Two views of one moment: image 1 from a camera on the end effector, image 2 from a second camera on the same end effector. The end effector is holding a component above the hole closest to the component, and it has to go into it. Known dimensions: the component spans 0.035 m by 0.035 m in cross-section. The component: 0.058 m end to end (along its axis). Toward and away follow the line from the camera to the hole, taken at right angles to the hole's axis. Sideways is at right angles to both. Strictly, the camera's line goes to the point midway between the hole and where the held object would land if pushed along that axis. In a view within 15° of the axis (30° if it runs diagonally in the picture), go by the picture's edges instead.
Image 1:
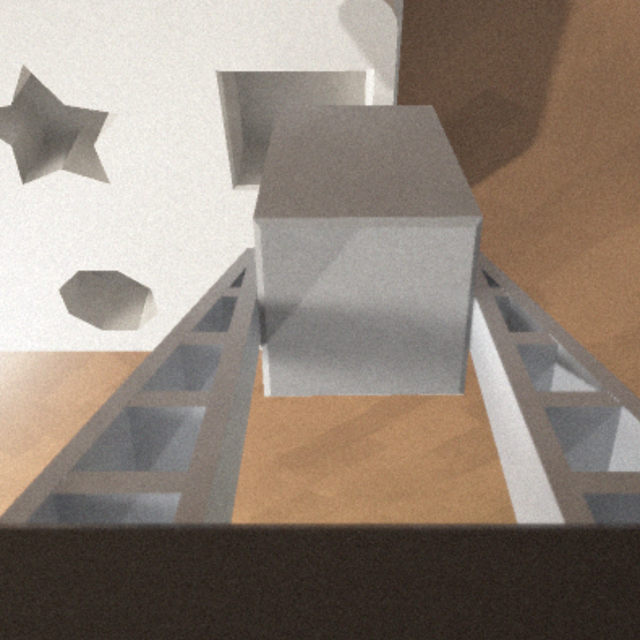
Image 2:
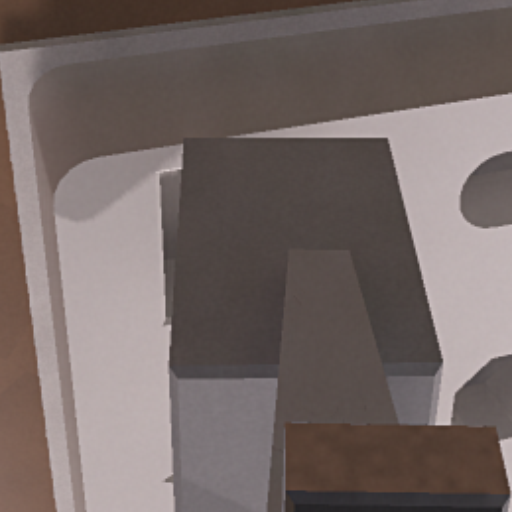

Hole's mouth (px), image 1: (298, 134)
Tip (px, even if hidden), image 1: (354, 174)
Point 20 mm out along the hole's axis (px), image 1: (294, 184)
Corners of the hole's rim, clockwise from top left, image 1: (220, 73), (369, 72), (366, 187), (236, 187)
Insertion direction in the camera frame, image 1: [0.00, -0.68, 0.74]
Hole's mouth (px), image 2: (251, 235)
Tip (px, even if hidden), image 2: (283, 217)
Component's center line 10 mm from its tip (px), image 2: (286, 251)
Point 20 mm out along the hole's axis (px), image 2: (283, 299)
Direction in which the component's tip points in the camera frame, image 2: [-0.04, -0.51, 0.86]
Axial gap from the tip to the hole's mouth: 14.3 mm
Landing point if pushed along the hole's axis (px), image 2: (259, 175)
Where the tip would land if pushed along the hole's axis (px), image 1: (353, 139)
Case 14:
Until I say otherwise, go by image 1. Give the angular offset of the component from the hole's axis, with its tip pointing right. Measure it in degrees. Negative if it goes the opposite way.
0
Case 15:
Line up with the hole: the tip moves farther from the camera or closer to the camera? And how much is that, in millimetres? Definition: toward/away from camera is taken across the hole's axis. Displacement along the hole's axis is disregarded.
Closer, 1.1 mm
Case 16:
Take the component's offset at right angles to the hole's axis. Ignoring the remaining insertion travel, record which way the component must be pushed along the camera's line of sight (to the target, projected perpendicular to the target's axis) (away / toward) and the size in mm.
Toward, 1.1 mm
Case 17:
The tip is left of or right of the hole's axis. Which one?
Right
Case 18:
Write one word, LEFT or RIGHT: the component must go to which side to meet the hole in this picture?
LEFT
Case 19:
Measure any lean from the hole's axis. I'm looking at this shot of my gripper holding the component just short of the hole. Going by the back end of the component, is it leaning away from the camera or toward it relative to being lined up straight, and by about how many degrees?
Toward the camera, 16°
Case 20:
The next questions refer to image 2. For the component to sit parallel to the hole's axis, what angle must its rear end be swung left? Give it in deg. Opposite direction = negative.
-14
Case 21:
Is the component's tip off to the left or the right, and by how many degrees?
The right, 14°
